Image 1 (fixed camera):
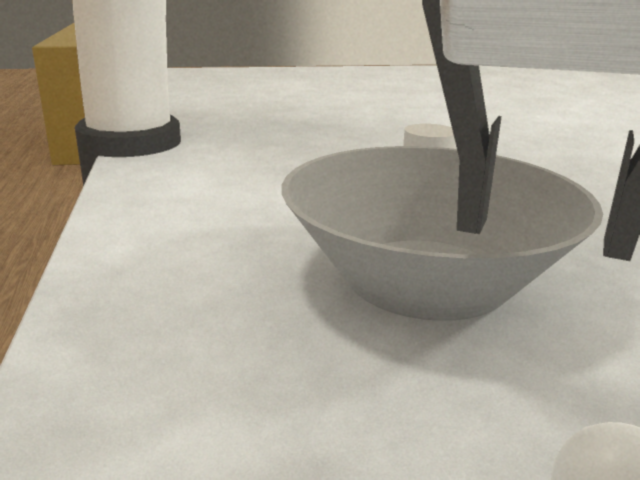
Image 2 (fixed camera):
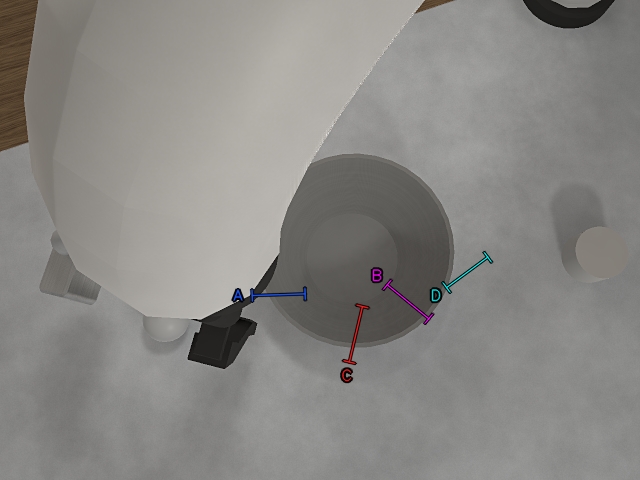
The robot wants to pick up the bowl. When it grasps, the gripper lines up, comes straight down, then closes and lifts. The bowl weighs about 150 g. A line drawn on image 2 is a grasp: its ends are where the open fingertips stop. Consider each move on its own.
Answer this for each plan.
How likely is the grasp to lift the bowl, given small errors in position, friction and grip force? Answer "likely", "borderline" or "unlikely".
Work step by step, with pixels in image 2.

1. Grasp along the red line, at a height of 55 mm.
Open fingertips: [349, 362] and [362, 306]
Way in: clear.
Between the pads: nothing. They close 4 mm short of it.
Answer: unlikely

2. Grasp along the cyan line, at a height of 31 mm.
Open fingertips: [446, 287] and [487, 257]
Way in: a finger hits the bowl at [448, 280].
Answer: unlikely
